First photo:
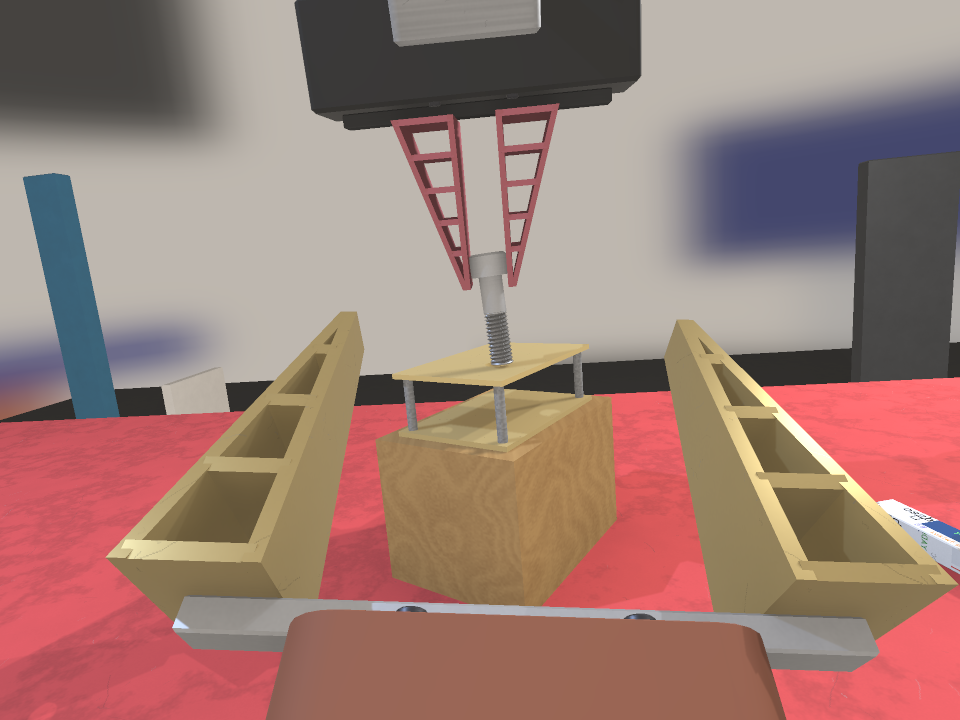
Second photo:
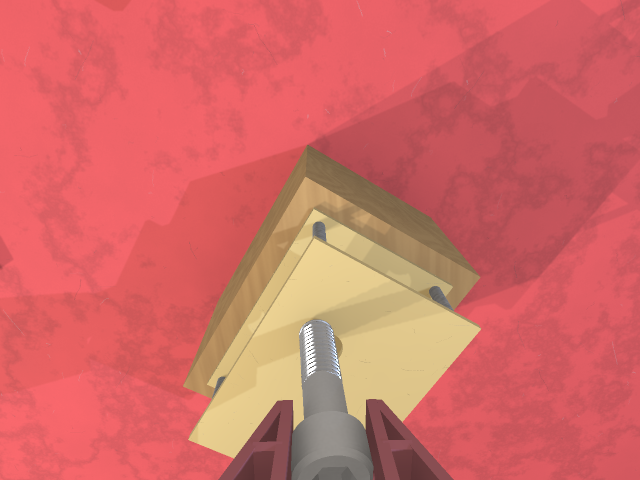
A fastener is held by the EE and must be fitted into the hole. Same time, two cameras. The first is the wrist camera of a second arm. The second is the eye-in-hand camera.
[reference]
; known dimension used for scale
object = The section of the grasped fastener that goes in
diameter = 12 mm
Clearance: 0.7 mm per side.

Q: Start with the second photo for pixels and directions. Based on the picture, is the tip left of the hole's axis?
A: Yes
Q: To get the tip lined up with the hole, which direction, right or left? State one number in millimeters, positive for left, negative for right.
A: -2
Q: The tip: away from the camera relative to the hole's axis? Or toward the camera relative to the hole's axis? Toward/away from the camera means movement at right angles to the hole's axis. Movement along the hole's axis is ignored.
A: Toward
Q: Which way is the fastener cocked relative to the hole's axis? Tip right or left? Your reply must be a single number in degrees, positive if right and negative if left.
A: -3
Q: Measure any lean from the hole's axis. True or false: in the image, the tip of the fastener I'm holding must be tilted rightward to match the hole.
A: True
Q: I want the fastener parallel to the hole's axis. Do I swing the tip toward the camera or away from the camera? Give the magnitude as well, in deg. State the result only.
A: Away, 1 degree
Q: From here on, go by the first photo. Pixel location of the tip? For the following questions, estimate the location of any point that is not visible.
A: (502, 363)
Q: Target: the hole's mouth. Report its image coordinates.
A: (497, 363)
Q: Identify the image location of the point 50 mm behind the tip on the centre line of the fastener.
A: (488, 265)
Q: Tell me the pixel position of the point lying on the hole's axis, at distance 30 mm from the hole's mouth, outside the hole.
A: (493, 306)
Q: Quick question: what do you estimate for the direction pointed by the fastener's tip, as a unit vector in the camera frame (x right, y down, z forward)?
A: [0.14, 0.98, 0.16]
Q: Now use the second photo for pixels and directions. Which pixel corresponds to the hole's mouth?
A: (323, 348)
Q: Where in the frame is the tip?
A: (316, 333)
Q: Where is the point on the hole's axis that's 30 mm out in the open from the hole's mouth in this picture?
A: (326, 412)
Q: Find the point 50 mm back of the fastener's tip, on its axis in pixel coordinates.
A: (331, 459)
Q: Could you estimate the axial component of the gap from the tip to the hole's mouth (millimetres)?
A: 2 mm
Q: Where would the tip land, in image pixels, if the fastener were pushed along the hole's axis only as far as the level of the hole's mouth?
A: (316, 330)
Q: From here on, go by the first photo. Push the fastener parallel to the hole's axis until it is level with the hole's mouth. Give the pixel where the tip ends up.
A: (502, 366)
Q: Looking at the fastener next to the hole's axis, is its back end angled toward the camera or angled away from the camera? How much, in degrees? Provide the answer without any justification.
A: Away, 1 degree
